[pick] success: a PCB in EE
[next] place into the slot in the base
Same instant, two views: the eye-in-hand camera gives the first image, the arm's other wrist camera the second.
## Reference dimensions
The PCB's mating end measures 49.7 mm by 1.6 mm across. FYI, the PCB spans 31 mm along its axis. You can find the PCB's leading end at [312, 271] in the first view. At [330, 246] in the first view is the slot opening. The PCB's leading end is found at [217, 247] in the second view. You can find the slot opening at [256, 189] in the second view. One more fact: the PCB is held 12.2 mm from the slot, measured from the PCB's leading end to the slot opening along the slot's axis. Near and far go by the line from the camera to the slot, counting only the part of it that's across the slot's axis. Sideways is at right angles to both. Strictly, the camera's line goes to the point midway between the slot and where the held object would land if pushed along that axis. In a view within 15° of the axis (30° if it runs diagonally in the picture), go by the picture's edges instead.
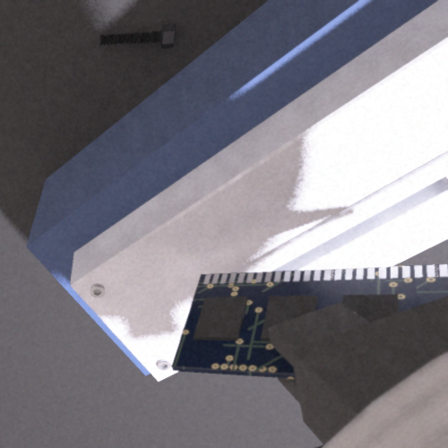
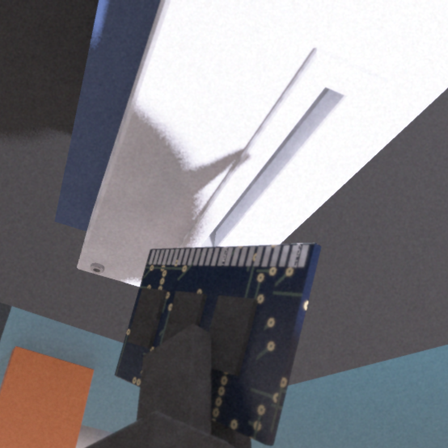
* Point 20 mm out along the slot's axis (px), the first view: [361, 289]
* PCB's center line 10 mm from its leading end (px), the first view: [308, 301]
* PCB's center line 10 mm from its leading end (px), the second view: [204, 295]
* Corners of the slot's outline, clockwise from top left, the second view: [324, 88], [344, 96], [213, 251], [200, 247]
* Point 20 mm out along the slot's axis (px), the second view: [248, 274]
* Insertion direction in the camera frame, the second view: [0.14, -0.88, 0.46]
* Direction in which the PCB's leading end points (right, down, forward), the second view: [0.26, -0.96, 0.11]
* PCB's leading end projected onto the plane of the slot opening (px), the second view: [223, 199]
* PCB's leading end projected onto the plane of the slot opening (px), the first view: [297, 246]
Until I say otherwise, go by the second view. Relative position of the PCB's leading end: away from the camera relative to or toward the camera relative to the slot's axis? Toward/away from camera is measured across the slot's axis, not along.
Away
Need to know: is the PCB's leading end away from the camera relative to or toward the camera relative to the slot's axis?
Away
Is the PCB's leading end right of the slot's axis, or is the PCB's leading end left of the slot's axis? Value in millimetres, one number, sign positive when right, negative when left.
-6
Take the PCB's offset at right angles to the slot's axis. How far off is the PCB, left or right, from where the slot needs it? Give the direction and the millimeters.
6 mm left
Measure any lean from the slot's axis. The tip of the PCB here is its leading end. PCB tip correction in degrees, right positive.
-9
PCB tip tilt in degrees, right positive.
9
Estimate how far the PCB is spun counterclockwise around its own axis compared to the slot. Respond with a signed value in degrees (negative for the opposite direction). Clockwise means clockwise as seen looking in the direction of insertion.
-20
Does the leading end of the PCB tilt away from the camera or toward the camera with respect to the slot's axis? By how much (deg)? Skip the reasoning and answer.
Toward, 20°
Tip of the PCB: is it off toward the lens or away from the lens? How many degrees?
Toward the lens, 20°
